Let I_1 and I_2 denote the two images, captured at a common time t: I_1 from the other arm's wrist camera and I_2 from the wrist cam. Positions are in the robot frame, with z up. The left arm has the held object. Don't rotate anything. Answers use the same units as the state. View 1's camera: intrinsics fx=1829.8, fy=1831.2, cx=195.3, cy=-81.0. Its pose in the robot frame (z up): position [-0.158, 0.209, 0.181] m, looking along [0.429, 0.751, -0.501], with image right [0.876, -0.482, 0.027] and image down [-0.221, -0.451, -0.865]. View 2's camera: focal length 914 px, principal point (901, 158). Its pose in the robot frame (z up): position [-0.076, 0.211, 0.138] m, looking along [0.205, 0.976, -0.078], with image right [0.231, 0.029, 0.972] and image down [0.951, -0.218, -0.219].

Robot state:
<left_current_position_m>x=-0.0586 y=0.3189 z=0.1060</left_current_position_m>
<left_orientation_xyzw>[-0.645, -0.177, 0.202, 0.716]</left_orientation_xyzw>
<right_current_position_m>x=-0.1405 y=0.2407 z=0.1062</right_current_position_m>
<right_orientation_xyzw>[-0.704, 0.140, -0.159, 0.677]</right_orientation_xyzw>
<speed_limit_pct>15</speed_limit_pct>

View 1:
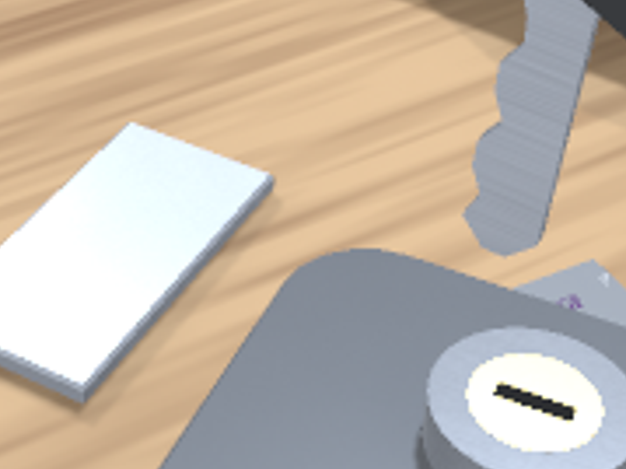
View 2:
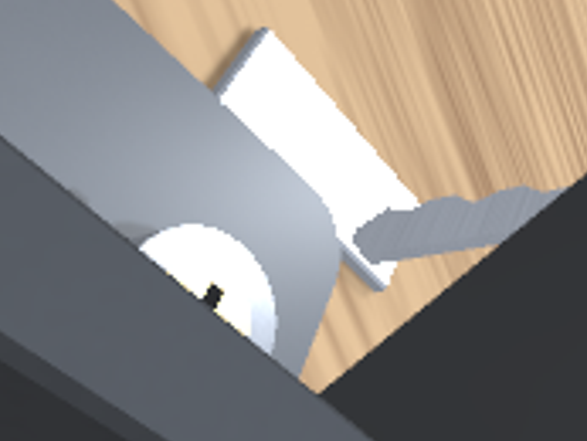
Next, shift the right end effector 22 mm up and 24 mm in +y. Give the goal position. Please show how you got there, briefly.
Now at x=-0.1405 y=0.2407 z=0.1062
Move by x=0.0000 y=0.0240 z=0.0220
x: -0.1405 + 0.0000 = -0.1405
y: 0.2407 + 0.0240 = 0.2647
z: 0.1062 + 0.0220 = 0.1282
Answer: x=-0.1405 y=0.2647 z=0.1282
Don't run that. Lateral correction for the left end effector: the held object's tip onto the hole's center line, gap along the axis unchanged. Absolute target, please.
x=-0.0544 y=0.3144 z=0.1060
